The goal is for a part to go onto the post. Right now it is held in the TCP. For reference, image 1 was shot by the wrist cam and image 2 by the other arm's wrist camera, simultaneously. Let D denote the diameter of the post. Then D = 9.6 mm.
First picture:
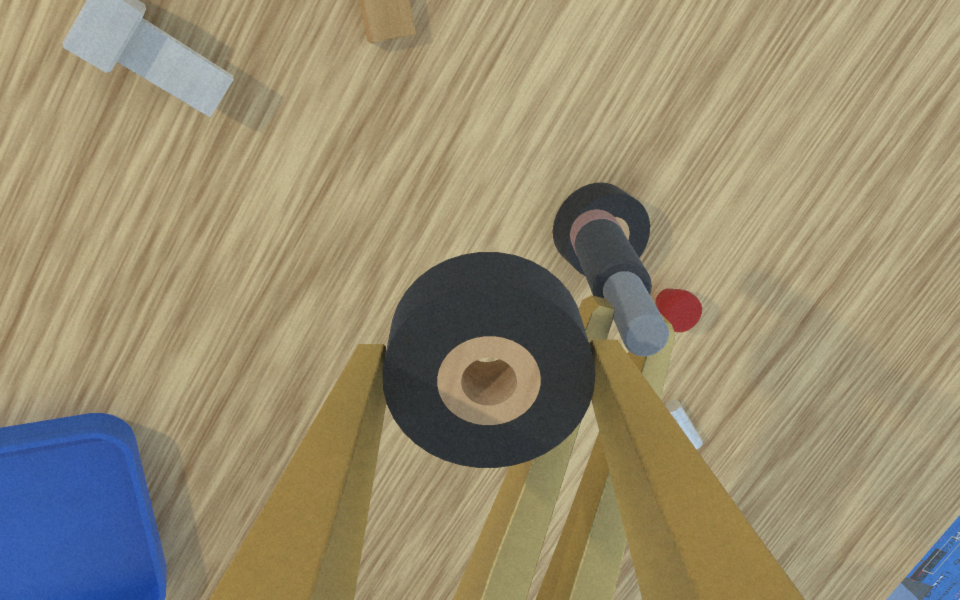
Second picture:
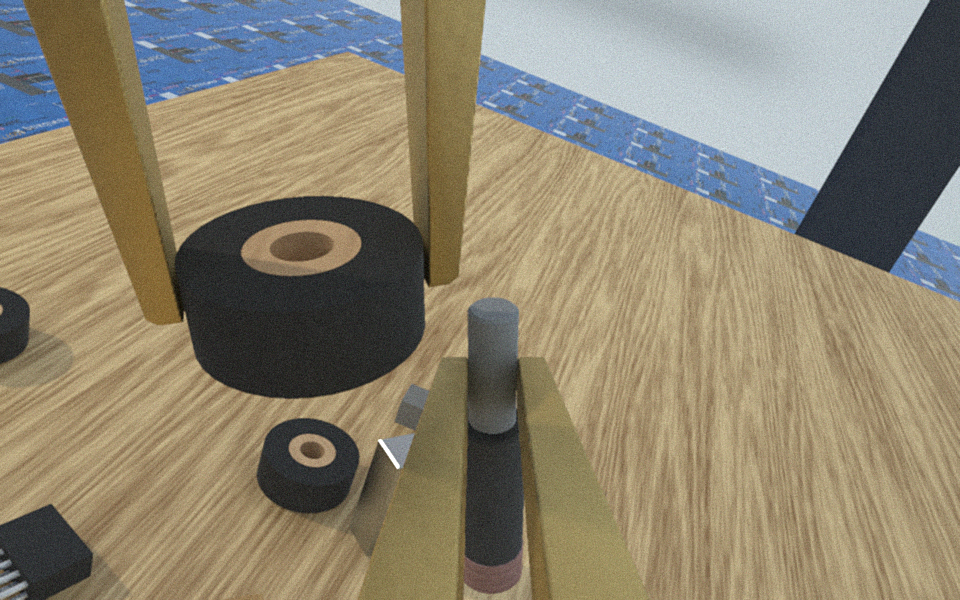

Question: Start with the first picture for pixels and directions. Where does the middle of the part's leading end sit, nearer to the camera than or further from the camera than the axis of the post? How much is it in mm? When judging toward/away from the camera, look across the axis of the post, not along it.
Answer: 9.3 mm nearer

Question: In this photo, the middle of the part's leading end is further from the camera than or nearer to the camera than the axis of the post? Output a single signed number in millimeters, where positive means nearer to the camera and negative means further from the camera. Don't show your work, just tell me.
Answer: 9.3

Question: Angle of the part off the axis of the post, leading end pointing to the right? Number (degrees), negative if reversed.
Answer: 1

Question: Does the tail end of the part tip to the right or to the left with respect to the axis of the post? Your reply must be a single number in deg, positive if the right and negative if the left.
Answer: -1

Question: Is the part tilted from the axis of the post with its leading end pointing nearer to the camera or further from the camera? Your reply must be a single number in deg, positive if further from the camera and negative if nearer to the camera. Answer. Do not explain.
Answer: -2

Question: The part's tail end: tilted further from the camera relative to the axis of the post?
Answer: yes

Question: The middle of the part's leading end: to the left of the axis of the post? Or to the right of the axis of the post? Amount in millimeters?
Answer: 31.7 mm left

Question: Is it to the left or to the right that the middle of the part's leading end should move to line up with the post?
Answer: right
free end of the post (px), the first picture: [646, 337]
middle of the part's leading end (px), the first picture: [486, 339]
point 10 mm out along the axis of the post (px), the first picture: [657, 359]
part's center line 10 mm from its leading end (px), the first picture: [488, 364]
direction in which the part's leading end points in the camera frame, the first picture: [-0.02, -0.43, 0.90]
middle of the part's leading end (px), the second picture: [312, 329]
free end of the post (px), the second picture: [493, 308]
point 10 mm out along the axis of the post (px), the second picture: [493, 260]
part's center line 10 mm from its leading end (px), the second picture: [306, 280]
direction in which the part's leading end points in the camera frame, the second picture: [-0.01, 0.85, 0.53]
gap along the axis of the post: 1.0 mm
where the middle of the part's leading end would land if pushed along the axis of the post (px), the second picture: [313, 334]
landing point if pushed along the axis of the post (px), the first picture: [486, 337]
